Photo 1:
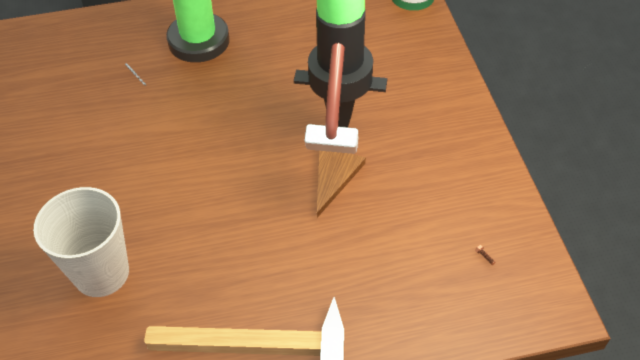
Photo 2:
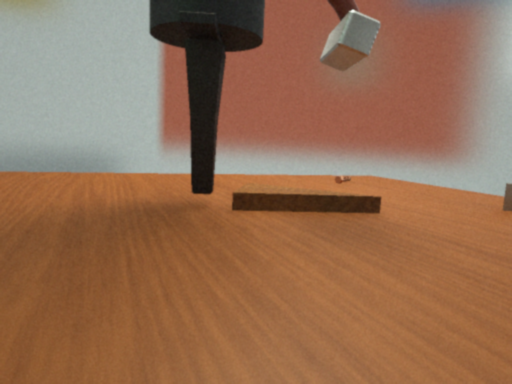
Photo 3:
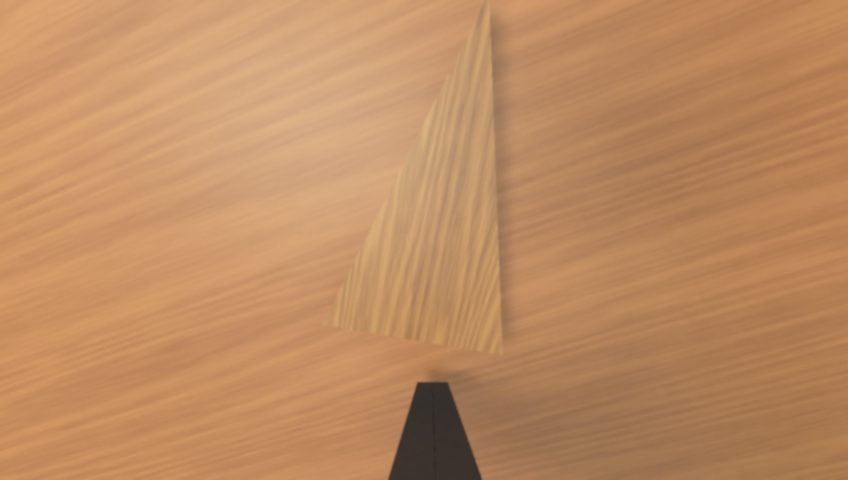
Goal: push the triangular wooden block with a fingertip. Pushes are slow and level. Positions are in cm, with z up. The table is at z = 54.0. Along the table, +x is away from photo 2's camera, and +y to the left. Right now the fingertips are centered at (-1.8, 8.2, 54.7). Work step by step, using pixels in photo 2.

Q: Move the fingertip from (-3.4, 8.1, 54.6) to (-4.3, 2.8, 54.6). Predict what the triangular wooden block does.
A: Center of mass: (286, 198)
Path: (200, 198) to (279, 205)
Looking along the push, its line passes 2.9 cm right of the center of mass.
Pushing on the right turns it counterclockwise.
Answer: It slides, and turns counterclockwise by about 35° (seen from above).
